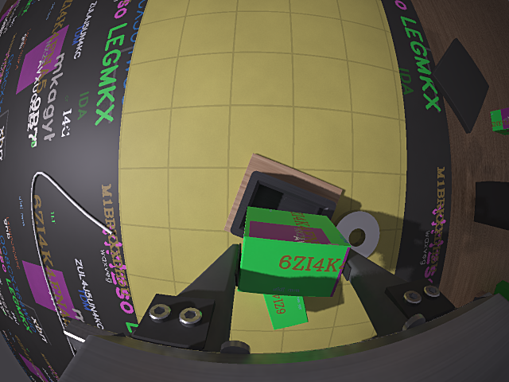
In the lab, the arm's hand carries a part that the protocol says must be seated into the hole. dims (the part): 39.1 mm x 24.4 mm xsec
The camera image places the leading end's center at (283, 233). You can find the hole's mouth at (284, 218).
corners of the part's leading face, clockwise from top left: (248, 207), (324, 216), (314, 256), (243, 249)
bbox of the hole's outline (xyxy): [242, 184, 324, 250]
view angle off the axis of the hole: 13 deg
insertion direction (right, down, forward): [0.00, -0.07, 1.00]
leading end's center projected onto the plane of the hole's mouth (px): (279, 223)
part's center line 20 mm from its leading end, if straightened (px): (289, 246)
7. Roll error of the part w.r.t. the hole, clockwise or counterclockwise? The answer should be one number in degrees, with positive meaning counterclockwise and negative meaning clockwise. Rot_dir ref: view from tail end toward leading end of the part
13
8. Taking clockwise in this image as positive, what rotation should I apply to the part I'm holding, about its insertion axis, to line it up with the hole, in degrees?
+13°
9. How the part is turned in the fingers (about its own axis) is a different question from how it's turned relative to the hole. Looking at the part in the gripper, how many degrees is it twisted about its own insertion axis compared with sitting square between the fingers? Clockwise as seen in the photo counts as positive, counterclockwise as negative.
8°
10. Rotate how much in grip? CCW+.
+8°
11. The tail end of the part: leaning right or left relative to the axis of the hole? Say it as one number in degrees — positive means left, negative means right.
-1
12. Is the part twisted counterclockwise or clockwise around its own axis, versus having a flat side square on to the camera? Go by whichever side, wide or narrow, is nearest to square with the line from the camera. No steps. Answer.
clockwise
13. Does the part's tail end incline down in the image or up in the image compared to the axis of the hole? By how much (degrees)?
10 deg down
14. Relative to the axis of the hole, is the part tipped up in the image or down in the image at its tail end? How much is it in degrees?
10 deg down
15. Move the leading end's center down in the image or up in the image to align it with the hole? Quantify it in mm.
3 mm up
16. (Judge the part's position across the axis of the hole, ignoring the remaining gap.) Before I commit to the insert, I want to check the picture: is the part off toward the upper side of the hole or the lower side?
It's off toward the lower side in the picture.
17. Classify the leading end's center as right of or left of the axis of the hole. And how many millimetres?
3 mm left
